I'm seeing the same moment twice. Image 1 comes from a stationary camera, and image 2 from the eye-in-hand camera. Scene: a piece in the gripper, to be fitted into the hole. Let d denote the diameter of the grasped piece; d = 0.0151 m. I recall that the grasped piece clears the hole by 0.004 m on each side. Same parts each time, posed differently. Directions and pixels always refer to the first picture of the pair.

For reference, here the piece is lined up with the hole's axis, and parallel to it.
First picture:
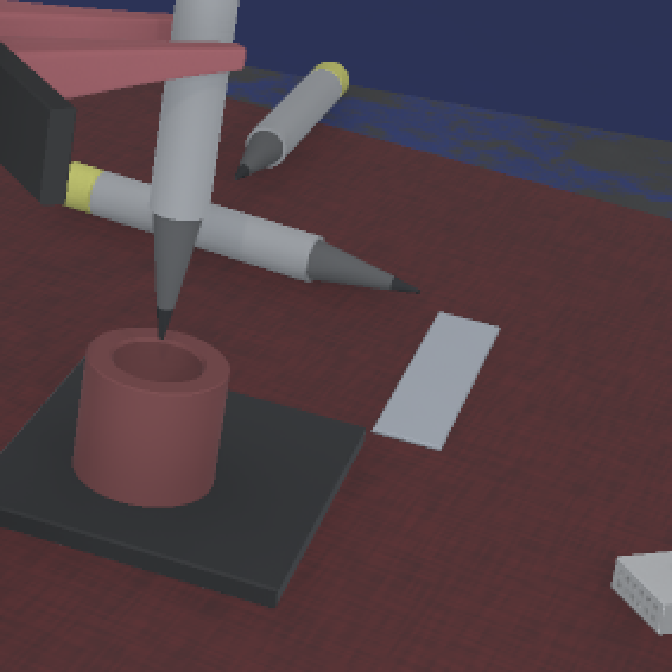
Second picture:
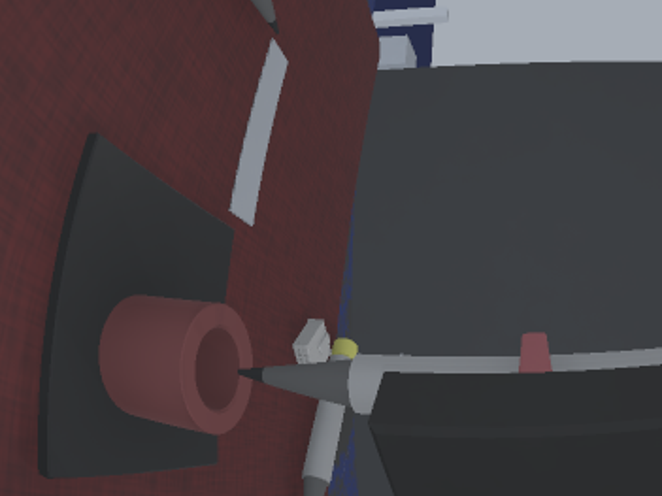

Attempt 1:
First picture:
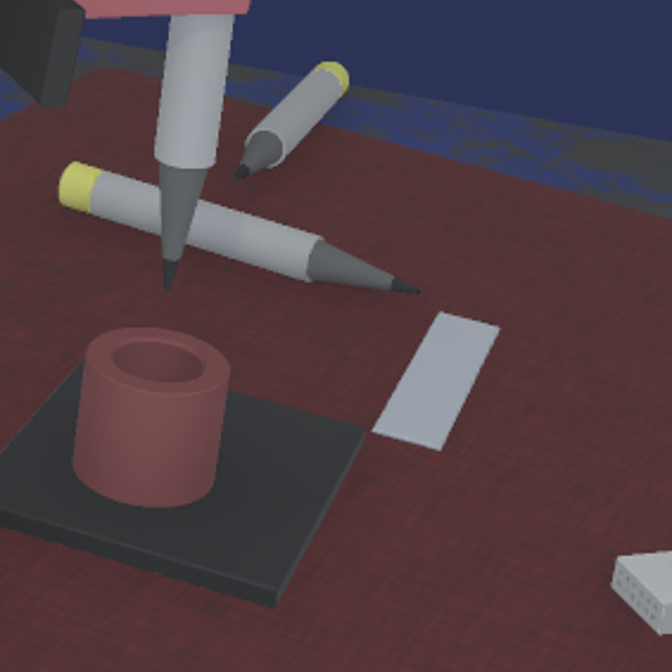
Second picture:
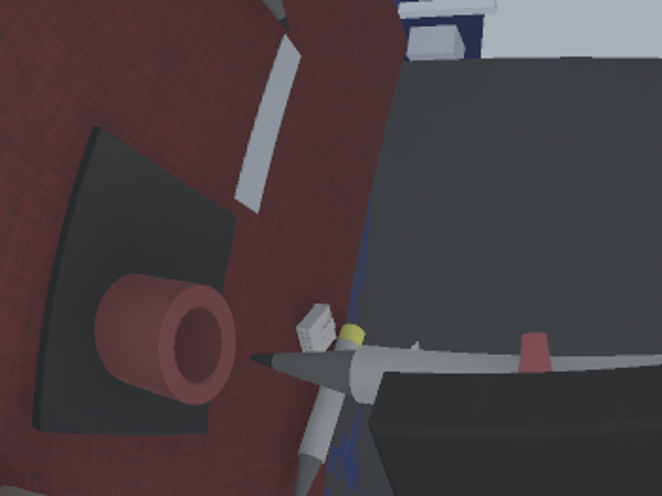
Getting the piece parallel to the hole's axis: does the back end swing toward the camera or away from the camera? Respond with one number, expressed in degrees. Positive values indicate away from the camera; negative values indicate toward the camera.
-1
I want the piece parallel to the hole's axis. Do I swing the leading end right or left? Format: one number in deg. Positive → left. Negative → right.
0
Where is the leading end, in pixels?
(167, 289)

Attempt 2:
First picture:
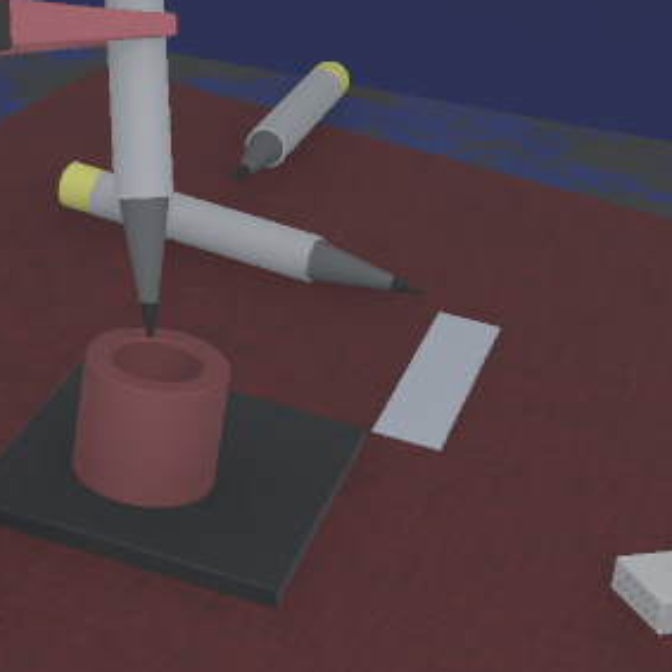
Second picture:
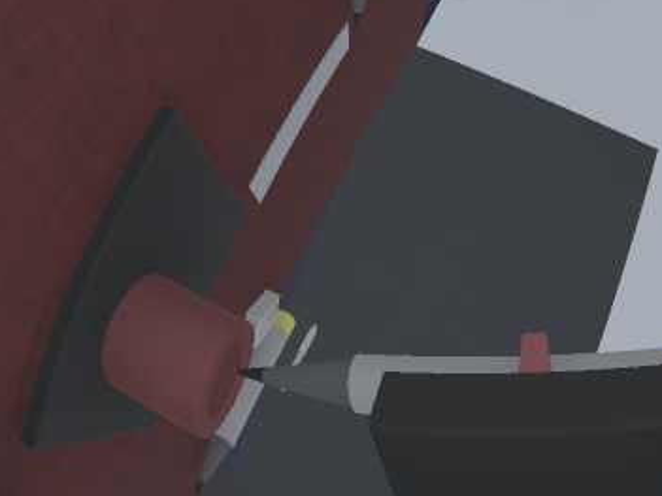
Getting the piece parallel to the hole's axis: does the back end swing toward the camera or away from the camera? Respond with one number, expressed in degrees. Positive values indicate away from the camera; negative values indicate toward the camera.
-23
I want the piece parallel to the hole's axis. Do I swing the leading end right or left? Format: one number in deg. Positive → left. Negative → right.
11
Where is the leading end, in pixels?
(150, 337)

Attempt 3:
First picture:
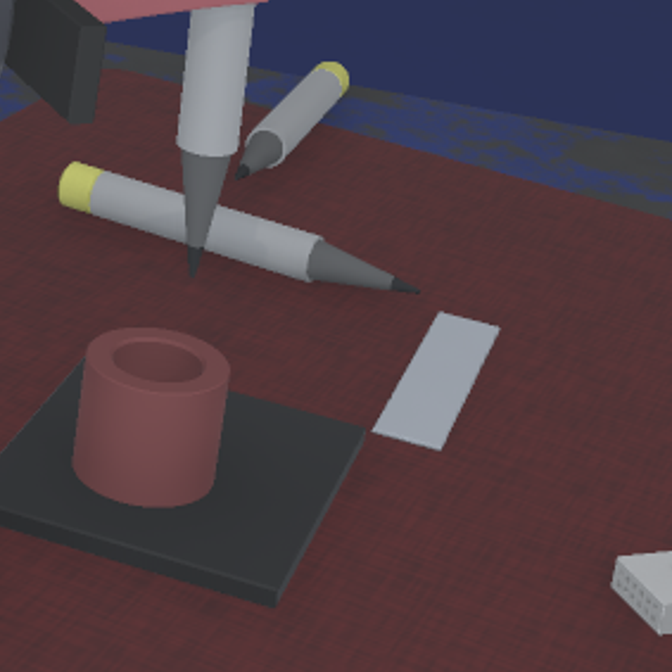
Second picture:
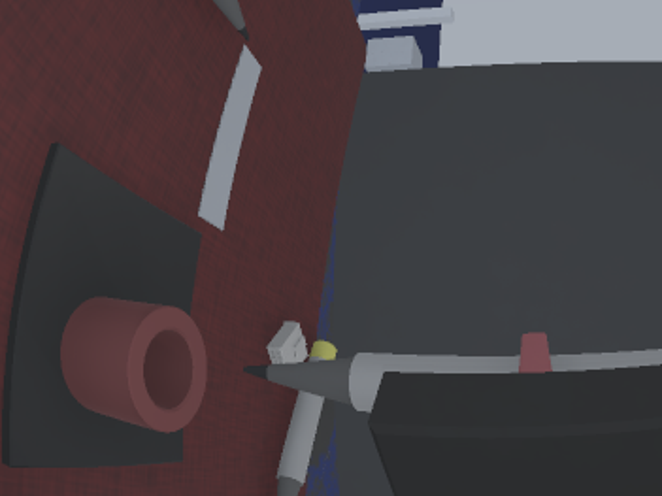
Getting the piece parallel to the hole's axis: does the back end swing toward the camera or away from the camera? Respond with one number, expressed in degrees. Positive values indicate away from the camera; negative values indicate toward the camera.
0
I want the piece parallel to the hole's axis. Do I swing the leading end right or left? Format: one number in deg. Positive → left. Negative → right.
1
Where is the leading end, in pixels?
(192, 276)
